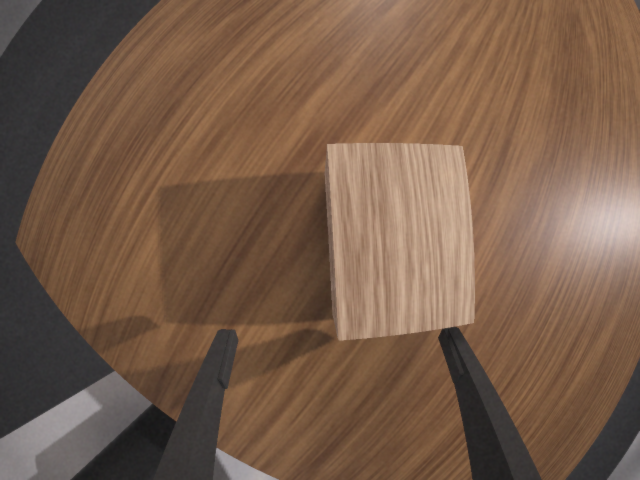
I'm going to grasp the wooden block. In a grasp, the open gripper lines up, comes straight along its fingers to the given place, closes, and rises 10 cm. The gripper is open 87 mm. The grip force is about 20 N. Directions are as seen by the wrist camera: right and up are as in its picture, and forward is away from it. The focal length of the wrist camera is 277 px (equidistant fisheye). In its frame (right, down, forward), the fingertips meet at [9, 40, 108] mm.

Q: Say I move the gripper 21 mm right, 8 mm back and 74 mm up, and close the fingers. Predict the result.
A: It's held firmly, and lifts cleanly.

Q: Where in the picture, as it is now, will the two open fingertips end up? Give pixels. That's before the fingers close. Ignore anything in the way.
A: [284, 148] and [491, 161]

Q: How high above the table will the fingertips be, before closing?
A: 36 mm
